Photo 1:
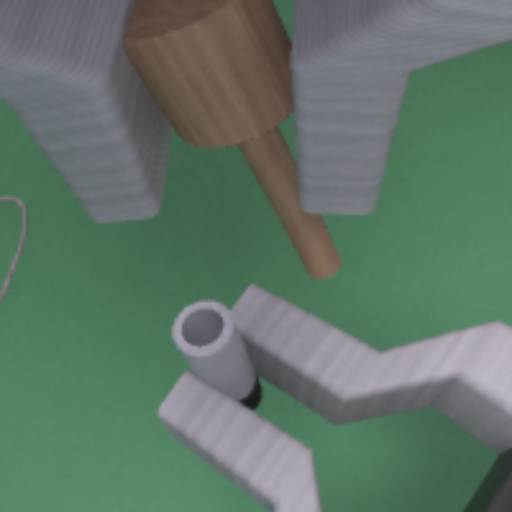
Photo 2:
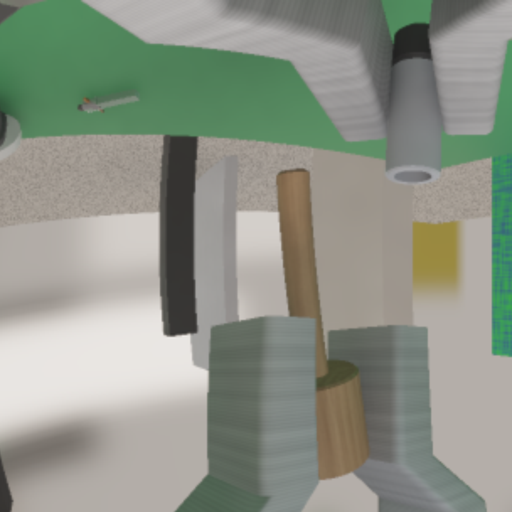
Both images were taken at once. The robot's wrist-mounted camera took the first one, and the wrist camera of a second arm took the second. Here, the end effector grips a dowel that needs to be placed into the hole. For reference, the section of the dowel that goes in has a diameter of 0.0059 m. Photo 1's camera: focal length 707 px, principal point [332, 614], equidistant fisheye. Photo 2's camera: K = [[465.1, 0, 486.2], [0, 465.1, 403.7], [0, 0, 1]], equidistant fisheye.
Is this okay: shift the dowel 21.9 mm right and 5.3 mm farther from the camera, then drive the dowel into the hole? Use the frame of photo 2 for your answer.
Not yet. Swing the dowel's back end 5.3° left and 13.7° closer to the camera, pivoting on its tip. Then make that move, and slide it straight in.
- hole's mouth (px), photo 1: [202, 327]
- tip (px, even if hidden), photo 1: [324, 266]
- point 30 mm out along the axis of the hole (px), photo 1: [151, 230]
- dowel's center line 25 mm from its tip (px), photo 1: [274, 166]
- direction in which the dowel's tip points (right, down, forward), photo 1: [0.27, 0.16, 0.95]
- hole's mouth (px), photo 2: [412, 176]
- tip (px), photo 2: [292, 170]
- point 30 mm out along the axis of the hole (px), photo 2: [411, 333]
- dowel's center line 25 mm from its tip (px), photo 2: [304, 308]
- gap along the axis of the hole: 0.7 mm
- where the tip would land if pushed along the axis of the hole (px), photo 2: [292, 166]
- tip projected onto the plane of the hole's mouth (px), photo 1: [325, 269]
